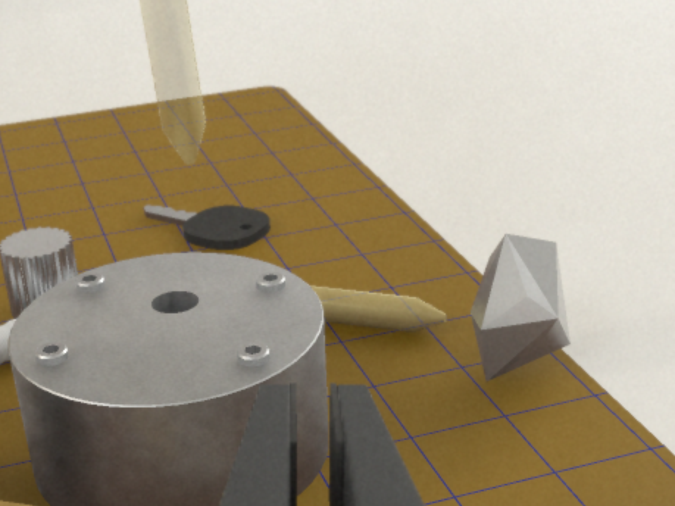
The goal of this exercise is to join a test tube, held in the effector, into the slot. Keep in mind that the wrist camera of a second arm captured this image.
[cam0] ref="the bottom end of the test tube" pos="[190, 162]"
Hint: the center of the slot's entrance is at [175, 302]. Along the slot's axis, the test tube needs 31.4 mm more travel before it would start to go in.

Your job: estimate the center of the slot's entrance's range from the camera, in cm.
25.8 cm
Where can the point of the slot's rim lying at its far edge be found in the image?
[174, 291]
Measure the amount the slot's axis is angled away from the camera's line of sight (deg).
63°
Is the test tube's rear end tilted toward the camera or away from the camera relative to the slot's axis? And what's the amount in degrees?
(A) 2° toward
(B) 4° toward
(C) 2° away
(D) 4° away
A
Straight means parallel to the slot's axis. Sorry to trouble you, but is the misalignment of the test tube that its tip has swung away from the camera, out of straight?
Yes
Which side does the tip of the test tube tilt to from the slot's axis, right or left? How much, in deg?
right, 3°
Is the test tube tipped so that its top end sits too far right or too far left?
left
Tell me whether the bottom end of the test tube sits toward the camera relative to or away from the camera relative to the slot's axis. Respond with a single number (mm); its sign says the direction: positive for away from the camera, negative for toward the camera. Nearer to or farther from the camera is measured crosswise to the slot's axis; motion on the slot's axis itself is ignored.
3.6
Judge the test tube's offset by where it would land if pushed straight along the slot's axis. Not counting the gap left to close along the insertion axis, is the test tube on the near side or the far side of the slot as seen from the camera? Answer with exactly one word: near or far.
far
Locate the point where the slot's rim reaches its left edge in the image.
[151, 304]
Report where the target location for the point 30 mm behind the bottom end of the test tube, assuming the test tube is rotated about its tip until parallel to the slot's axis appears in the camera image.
[175, 21]
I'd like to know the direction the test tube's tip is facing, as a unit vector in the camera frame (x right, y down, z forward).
[0.10, 0.84, 0.54]
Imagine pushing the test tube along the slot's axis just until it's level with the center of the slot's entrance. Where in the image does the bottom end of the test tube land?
[203, 291]
